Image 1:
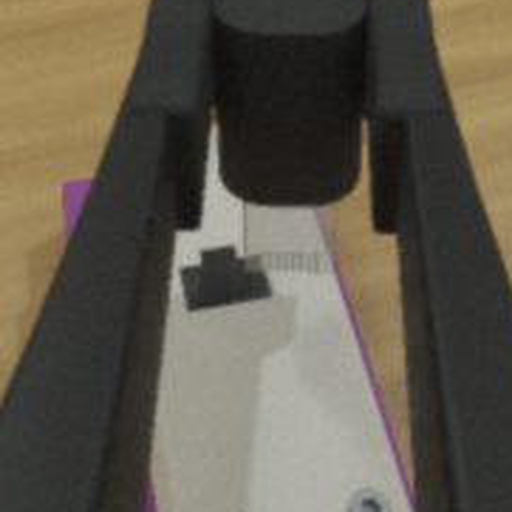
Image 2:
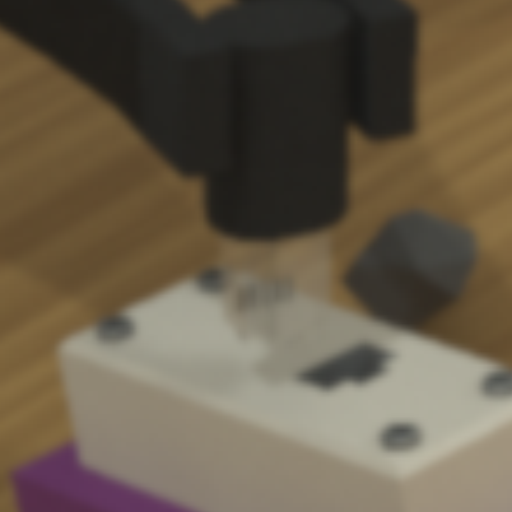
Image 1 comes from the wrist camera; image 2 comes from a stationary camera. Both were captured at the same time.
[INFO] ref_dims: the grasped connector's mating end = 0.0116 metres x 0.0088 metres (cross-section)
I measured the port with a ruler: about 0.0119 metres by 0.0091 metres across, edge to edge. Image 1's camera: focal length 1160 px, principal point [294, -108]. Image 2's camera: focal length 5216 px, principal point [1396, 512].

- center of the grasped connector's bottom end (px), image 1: [289, 253]
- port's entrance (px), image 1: [225, 282]
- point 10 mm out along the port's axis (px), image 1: [231, 240]
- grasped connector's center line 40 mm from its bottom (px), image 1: [290, 13]
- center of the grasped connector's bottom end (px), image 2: [276, 321]
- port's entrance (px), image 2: [346, 366]
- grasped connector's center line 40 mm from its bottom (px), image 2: [276, 35]
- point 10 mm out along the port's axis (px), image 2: [333, 296]
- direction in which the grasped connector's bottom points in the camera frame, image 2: [-0.11, 0.85, 0.51]
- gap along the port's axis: 8.9 mm
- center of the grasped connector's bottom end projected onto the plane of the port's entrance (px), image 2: [287, 383]
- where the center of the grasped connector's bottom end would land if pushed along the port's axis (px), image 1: [282, 290]
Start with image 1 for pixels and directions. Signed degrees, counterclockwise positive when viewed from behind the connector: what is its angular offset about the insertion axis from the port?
-16.0
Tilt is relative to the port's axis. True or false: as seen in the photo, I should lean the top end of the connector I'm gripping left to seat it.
False
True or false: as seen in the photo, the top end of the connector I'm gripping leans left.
True
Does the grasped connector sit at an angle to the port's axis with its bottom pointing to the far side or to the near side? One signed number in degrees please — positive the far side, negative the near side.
-6.7
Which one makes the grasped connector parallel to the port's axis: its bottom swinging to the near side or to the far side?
far side
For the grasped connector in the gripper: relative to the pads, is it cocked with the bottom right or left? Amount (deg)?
0.0°
